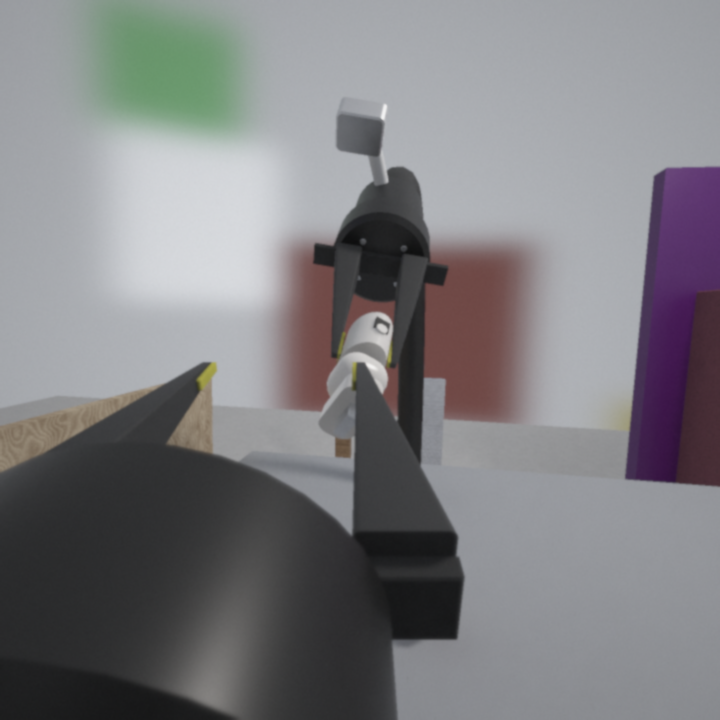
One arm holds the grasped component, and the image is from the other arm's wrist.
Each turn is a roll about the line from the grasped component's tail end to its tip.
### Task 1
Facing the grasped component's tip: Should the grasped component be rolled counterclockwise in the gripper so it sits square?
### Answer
yes
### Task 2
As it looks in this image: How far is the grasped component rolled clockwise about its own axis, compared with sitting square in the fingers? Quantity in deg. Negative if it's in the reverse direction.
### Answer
21
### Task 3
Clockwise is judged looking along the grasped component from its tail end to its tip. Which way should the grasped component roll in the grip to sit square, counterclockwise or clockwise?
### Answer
clockwise
